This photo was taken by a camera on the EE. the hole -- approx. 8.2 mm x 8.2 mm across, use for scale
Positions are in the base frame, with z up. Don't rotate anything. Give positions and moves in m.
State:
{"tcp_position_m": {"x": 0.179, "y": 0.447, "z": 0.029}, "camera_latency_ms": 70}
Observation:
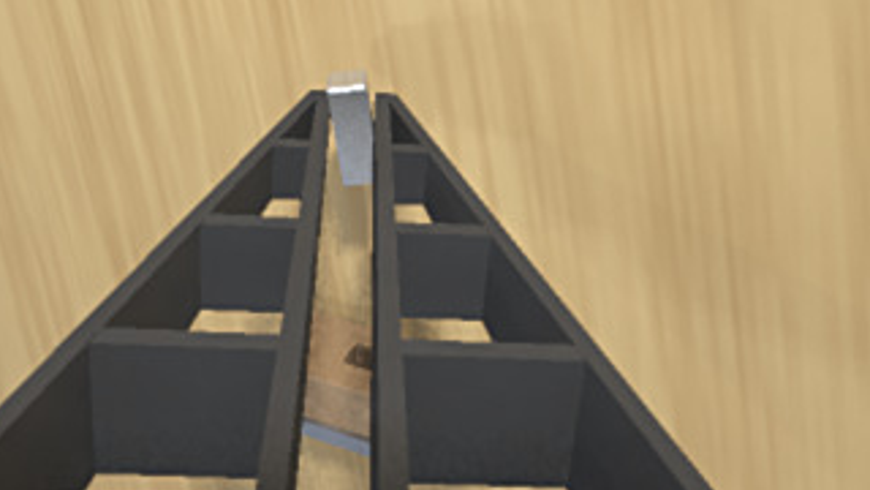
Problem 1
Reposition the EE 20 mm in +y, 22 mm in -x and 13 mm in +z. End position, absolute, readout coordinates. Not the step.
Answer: {"x": 0.157, "y": 0.467, "z": 0.042}
